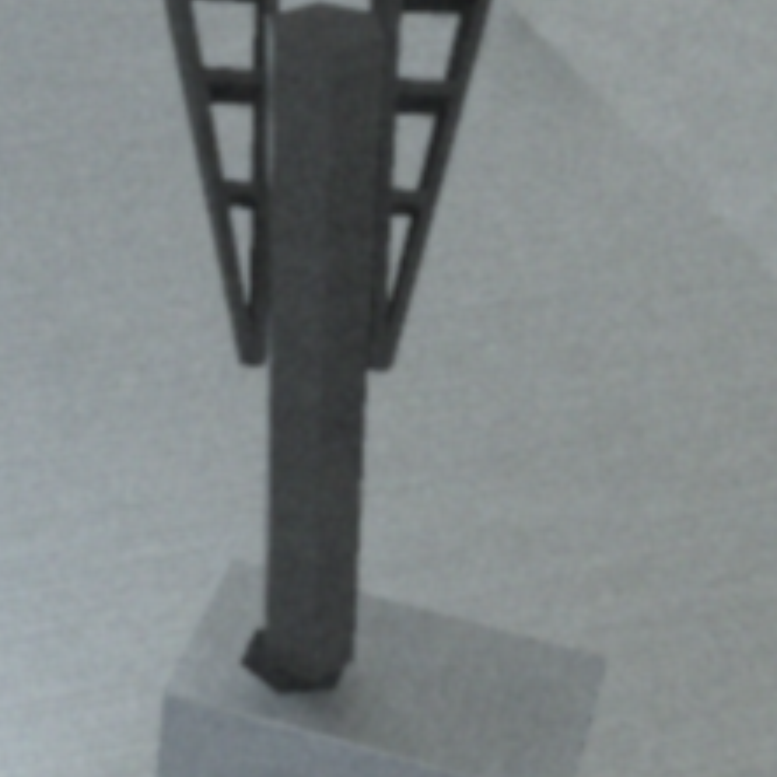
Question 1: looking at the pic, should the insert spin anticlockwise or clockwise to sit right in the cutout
clockwise

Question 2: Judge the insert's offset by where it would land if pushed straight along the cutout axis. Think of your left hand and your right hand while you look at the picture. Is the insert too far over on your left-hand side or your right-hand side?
It's too far over on the right-hand side.

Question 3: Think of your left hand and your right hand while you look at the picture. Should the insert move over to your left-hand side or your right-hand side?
It should move over to the left-hand side.

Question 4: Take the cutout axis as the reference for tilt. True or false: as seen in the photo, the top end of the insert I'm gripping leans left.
True
